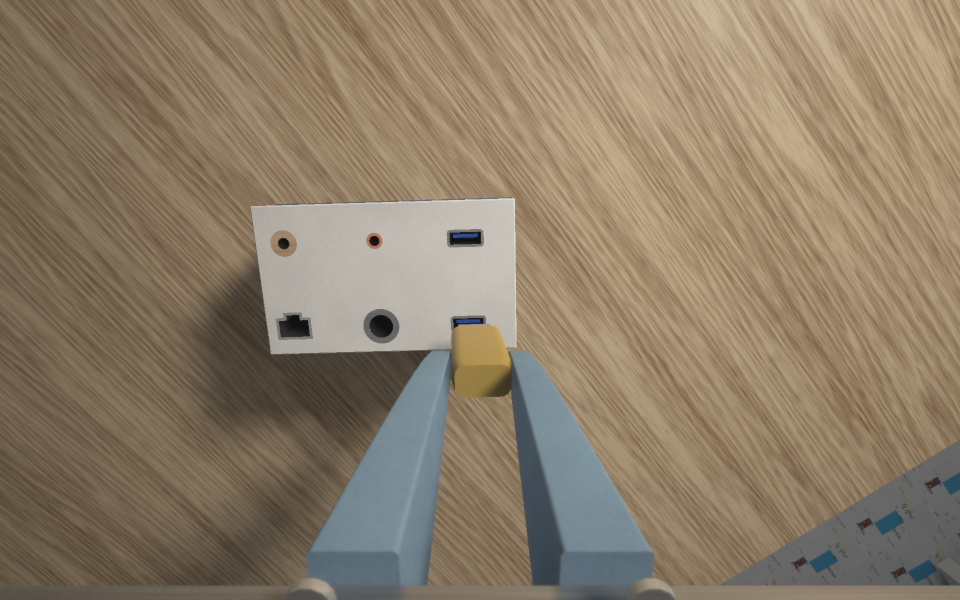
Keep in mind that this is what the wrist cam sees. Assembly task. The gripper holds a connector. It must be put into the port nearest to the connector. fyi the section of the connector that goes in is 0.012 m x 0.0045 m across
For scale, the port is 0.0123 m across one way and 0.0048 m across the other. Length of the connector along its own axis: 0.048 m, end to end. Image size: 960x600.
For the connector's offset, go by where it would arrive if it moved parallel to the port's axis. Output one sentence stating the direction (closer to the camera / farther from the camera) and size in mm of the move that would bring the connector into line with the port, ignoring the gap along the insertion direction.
Move it 1 mm farther from the camera.
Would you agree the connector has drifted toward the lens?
Yes
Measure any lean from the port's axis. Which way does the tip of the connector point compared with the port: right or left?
Left
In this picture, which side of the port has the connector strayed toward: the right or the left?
It has strayed toward the right.
